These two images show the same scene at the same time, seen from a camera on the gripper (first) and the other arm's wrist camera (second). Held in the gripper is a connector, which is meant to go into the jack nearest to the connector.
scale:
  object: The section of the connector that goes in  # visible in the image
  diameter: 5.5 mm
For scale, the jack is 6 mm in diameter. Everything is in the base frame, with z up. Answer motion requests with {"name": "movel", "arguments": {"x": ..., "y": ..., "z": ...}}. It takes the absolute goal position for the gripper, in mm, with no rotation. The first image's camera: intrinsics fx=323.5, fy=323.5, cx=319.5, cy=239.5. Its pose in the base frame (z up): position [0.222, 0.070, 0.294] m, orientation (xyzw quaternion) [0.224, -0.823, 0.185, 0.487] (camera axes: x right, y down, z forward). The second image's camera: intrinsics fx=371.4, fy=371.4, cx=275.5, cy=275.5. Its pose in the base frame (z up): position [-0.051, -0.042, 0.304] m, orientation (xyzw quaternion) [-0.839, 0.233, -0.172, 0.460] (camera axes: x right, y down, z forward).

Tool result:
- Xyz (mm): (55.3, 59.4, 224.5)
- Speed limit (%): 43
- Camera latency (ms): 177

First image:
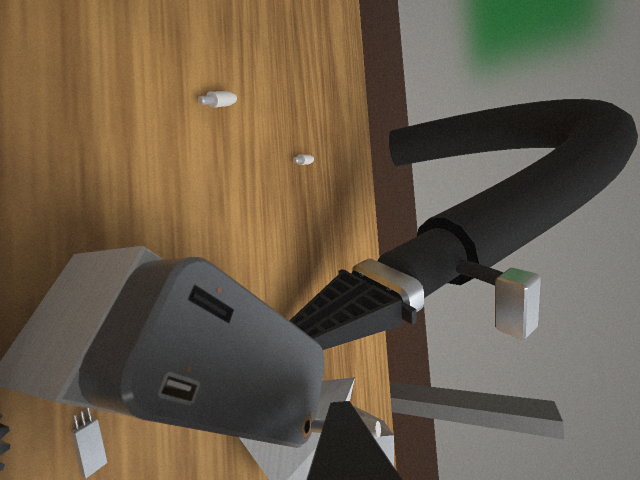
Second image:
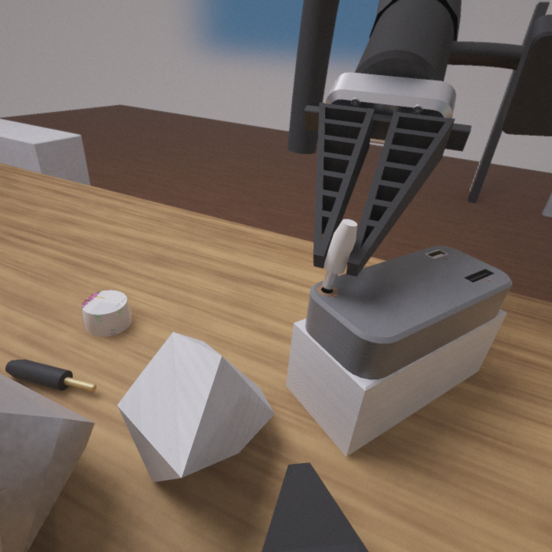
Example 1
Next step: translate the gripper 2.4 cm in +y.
{"name": "movel", "arguments": {"x": 55.3, "y": 83.4, "z": 224.5}}

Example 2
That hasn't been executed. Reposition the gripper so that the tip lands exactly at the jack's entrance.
{"name": "movel", "arguments": {"x": 56.2, "y": 60.2, "z": 222.0}}
